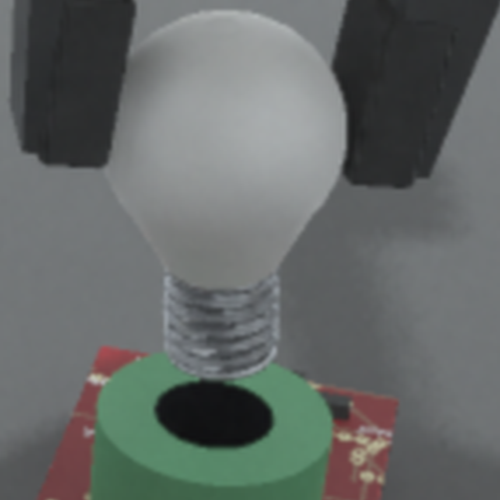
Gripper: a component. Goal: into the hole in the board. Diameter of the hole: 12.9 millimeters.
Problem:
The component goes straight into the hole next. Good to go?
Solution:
No. Tilt the component's tail end 5° to the right and 3° further from the camera, pivoting on its lower end. Then push it straight in.
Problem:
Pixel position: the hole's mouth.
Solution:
(214, 414)
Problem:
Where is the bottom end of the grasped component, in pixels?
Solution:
(220, 350)
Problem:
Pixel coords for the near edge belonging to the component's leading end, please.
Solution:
(217, 383)
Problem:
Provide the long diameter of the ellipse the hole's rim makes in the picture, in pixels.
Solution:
121 px
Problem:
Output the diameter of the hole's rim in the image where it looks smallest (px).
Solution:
68 px
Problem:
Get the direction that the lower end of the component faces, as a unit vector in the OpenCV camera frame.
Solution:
[0.11, 0.80, 0.59]
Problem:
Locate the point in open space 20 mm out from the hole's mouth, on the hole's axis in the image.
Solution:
(233, 255)
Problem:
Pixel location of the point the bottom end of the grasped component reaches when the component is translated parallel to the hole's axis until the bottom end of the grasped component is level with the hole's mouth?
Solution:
(213, 413)
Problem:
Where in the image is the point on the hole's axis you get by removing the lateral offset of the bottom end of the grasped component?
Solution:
(221, 350)
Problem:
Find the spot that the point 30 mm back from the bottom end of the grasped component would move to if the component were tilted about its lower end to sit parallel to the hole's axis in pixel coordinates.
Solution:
(252, 95)
